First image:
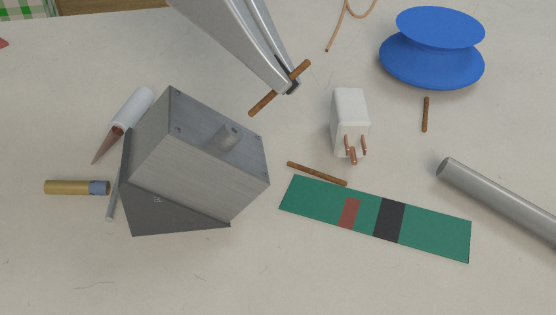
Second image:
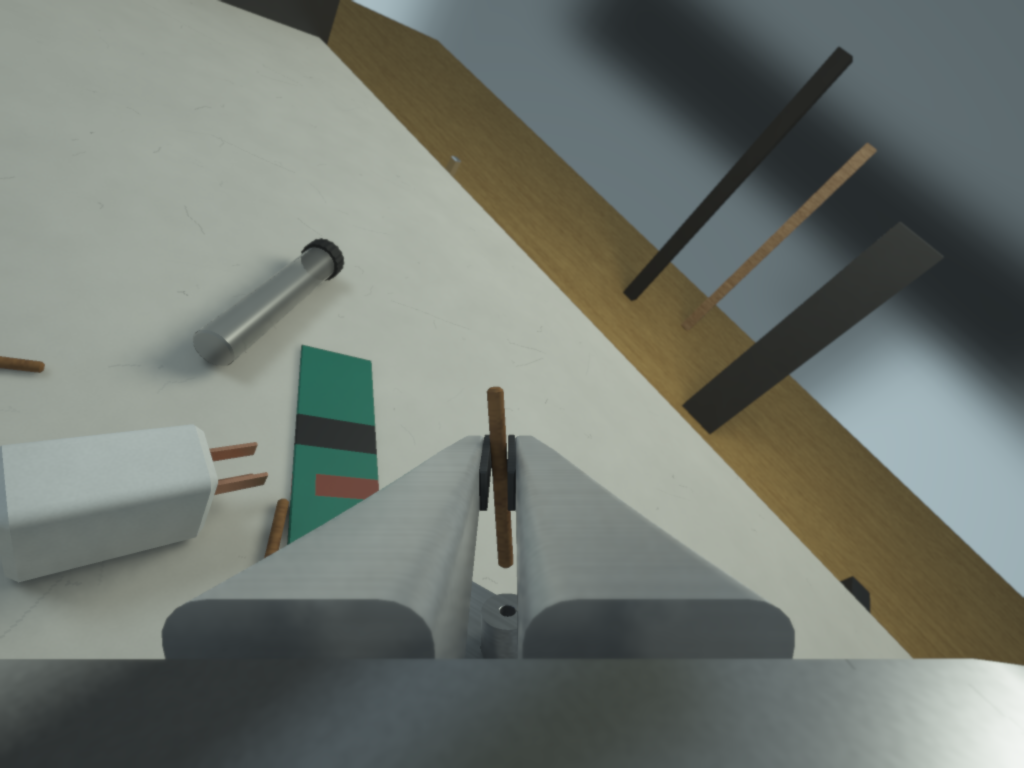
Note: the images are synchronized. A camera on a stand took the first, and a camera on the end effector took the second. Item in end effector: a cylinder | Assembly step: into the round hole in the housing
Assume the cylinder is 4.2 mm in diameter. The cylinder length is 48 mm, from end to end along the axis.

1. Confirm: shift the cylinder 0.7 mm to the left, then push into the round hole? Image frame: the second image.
No. That move goes the wrong way. Swing the cylinder's tail end 5° to the right, pivoting on its tip. Shift the cylinder 0.7 mm to the right. Then slide it straight in.
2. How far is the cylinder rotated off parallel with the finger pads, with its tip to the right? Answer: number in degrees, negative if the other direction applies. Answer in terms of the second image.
3
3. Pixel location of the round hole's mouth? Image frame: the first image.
(234, 130)
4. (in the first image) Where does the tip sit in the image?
(249, 115)
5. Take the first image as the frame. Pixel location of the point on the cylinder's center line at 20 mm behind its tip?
(273, 93)
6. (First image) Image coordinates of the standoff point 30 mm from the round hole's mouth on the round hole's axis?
(266, 97)
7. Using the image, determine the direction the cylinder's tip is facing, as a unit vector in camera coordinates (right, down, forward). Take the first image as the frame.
[-0.71, 0.59, 0.38]
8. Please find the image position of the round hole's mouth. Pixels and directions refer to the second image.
(507, 610)
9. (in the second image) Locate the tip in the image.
(506, 565)
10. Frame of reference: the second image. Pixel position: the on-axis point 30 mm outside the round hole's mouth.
(510, 511)
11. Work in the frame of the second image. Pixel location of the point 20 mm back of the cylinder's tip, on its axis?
(501, 495)
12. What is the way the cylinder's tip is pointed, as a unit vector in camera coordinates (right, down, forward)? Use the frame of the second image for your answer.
[0.05, 0.97, 0.22]
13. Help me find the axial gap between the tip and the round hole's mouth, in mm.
14.1
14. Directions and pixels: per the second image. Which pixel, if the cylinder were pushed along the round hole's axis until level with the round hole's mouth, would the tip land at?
(504, 610)
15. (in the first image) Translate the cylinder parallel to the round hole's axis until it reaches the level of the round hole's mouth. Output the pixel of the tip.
(235, 130)
